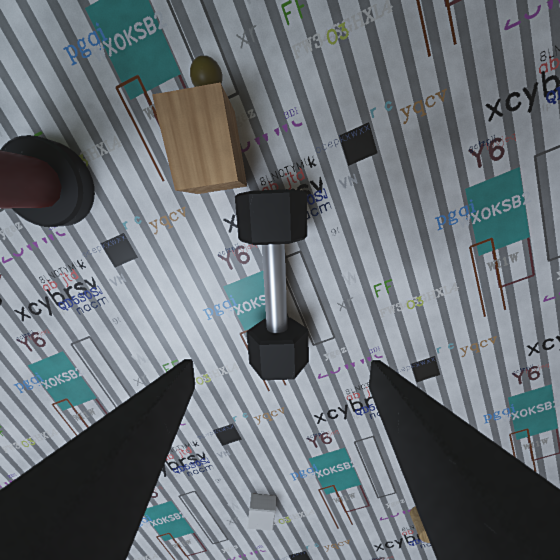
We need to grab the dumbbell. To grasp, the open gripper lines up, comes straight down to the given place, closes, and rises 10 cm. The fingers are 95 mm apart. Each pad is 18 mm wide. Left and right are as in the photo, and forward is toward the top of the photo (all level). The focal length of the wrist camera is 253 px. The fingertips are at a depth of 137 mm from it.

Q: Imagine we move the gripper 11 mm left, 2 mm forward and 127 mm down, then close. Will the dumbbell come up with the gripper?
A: No

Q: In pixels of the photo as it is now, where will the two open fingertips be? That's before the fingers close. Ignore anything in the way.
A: (225, 293) and (317, 294)

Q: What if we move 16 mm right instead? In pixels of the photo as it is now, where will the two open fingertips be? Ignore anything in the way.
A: (222, 372) and (398, 373)

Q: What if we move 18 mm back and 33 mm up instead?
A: (172, 455) and (391, 457)
